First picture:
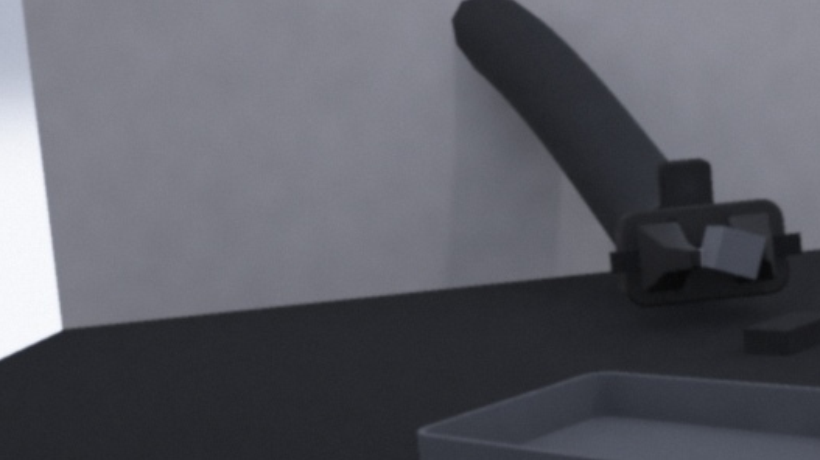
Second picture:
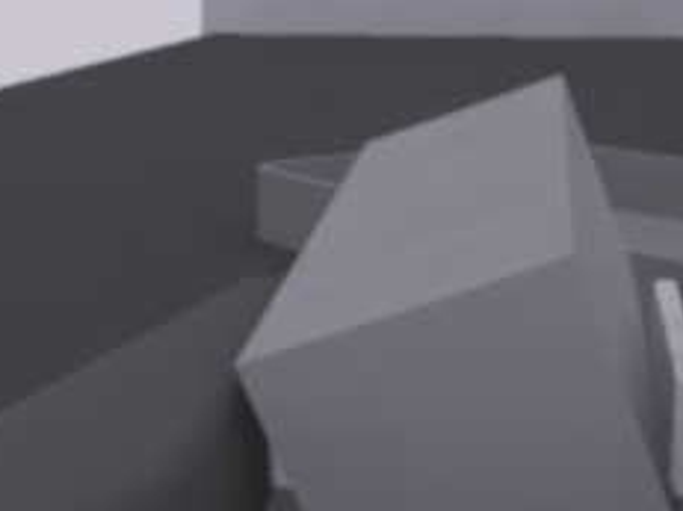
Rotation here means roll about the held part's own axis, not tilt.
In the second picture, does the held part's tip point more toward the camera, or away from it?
away
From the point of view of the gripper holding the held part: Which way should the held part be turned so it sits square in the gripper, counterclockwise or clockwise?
clockwise
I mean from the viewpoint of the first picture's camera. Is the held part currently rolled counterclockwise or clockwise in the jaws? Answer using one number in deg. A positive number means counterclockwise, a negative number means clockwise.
-20
